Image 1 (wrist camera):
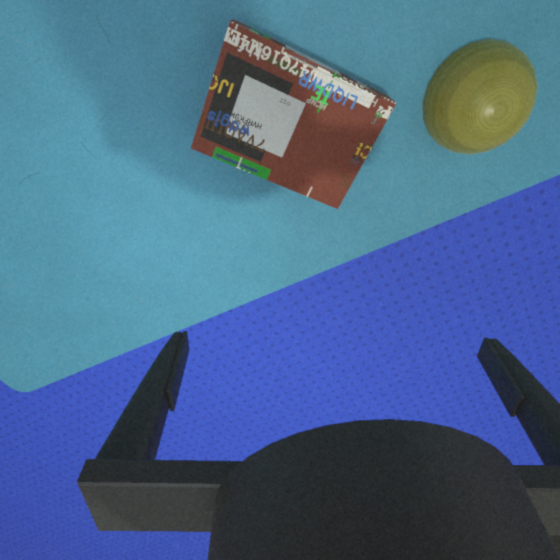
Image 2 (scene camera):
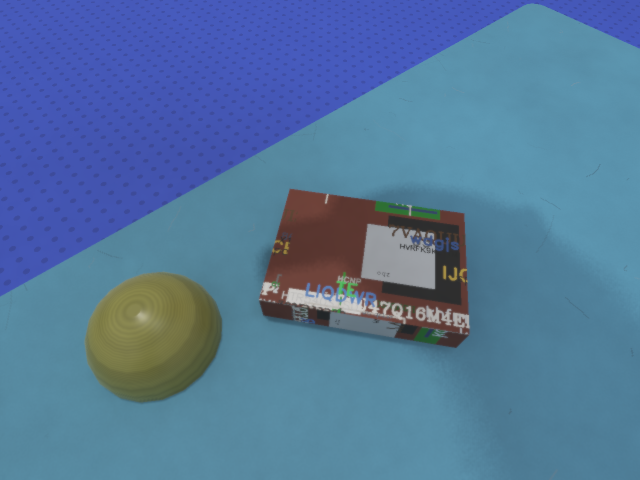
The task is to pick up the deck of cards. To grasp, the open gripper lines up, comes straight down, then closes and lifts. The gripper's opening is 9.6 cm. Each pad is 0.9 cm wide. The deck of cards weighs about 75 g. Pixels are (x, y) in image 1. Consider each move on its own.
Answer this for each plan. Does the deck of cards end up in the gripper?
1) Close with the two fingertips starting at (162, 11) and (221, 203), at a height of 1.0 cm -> No.
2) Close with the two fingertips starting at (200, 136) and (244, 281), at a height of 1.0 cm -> No.
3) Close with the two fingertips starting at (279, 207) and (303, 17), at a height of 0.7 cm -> Yes.
